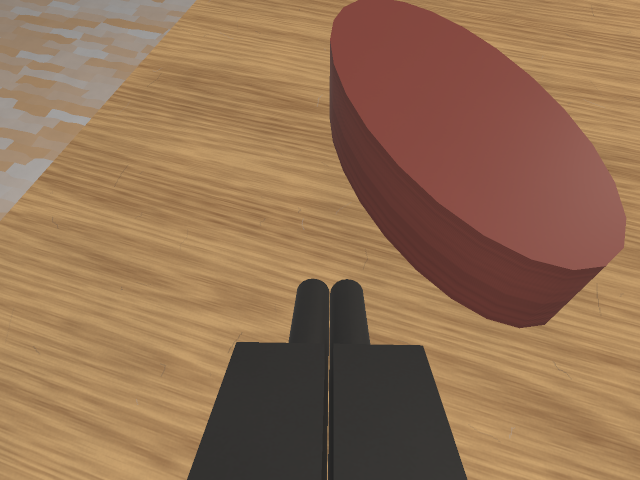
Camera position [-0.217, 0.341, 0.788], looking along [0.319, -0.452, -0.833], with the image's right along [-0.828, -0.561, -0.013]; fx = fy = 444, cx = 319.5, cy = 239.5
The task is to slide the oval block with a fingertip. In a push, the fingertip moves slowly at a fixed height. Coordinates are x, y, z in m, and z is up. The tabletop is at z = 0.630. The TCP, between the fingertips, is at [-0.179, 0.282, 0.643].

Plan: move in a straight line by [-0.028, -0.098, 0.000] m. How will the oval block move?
It slides, and turns counterclockwise by about 40° (seen from above).

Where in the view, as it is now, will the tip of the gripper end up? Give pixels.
[505, 164]
